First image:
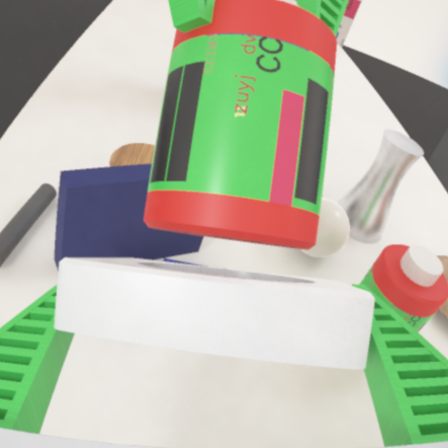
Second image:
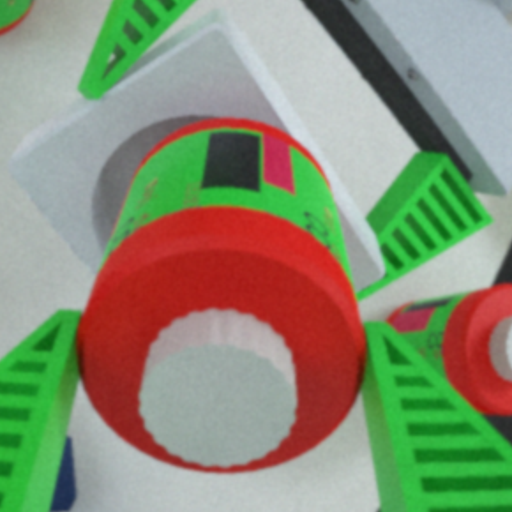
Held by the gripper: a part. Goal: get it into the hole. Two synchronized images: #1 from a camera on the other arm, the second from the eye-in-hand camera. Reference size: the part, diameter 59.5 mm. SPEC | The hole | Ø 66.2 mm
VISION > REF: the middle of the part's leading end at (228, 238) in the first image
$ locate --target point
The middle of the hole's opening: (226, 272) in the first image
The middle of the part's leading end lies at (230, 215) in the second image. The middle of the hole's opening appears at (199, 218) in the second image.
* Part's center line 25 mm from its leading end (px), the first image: (238, 167)
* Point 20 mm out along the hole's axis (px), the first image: (232, 218)
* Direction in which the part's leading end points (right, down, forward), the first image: [-0.14, 0.99, 0.00]
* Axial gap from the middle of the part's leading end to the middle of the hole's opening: 12.0 mm
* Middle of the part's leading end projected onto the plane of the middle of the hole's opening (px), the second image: (231, 197)
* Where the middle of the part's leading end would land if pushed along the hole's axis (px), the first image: (225, 273)

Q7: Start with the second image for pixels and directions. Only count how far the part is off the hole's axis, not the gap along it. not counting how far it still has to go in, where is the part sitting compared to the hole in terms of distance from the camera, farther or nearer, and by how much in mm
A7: nearer, 7.9 mm

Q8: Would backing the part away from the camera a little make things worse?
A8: No

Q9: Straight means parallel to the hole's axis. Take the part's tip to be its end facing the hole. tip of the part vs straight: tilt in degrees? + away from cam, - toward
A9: +1.8°

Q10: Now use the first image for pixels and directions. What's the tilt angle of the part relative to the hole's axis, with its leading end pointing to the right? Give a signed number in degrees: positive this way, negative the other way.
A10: -1.8

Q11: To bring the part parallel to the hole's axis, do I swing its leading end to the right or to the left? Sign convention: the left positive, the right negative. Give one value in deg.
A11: -1.8

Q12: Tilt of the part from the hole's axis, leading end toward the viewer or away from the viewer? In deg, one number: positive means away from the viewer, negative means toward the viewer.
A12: 0.8

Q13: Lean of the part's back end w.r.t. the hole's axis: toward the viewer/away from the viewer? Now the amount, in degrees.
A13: 0.8° toward
